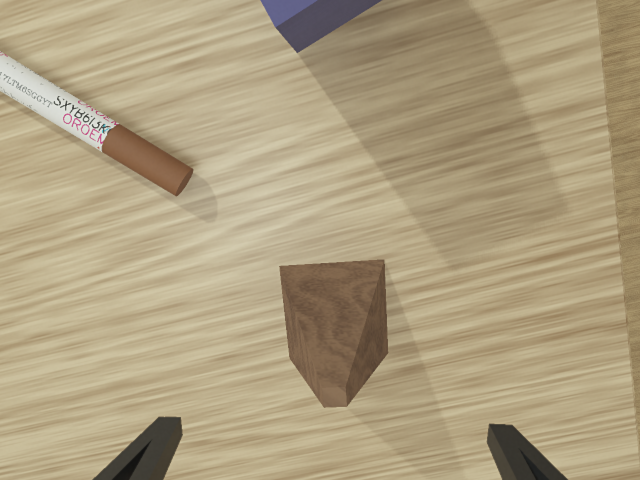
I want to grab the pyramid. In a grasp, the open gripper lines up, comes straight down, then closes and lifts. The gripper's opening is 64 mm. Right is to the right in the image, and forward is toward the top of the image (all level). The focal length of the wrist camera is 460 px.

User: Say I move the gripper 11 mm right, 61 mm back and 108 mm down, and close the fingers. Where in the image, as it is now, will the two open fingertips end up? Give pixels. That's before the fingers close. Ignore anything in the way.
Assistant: [289, 379] and [425, 381]

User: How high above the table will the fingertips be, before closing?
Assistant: 44 mm

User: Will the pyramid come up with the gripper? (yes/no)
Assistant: no
